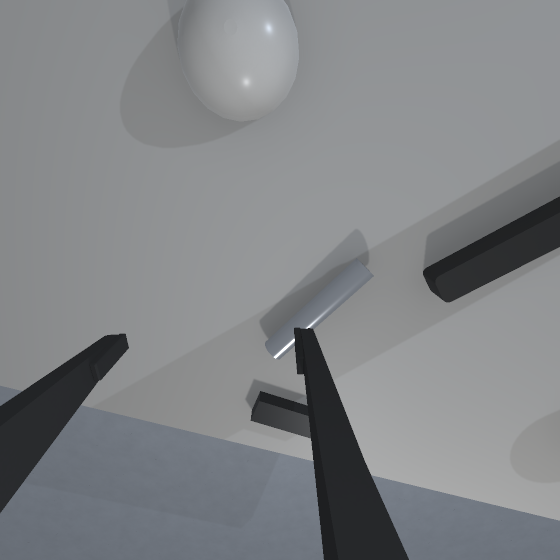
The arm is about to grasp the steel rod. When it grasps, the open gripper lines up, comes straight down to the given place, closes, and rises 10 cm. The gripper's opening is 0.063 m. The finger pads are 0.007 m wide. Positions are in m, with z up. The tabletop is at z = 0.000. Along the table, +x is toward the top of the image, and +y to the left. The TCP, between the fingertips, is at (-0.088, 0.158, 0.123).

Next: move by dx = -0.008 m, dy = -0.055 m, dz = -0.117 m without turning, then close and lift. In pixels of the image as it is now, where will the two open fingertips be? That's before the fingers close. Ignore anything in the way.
(277, 267) and (360, 264)

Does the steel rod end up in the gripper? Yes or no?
No
